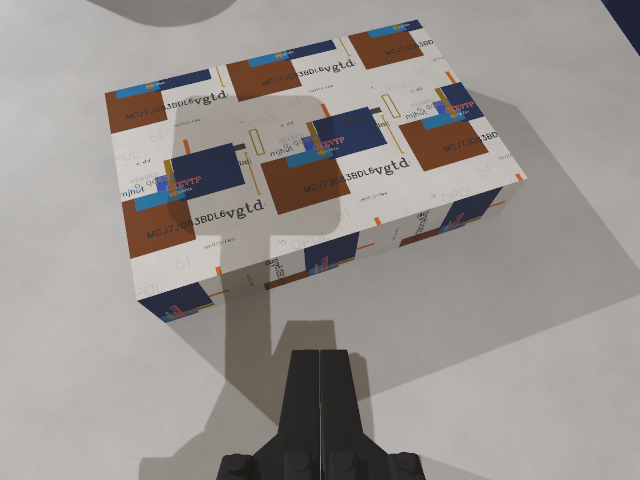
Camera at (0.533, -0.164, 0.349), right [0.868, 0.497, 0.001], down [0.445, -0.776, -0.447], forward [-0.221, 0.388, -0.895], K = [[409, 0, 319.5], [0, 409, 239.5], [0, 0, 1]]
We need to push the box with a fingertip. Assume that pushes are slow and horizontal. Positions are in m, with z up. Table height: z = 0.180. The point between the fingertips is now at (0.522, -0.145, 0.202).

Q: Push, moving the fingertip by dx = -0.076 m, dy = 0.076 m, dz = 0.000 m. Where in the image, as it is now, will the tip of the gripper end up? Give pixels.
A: (258, 135)

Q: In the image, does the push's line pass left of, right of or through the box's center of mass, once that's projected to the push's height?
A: Left of it

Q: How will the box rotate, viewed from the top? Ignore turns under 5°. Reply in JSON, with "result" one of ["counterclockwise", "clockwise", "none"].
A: {"result": "clockwise"}
